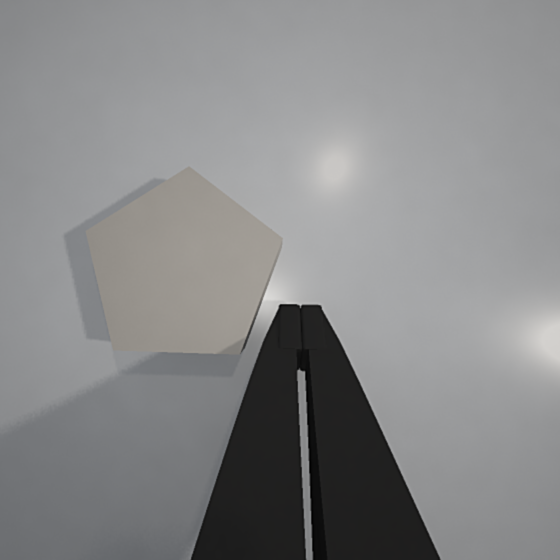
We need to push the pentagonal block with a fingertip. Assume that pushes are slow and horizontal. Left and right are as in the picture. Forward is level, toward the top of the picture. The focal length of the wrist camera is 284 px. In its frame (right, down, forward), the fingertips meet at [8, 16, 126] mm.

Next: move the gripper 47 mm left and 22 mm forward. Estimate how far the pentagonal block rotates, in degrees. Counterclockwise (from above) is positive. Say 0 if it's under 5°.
0
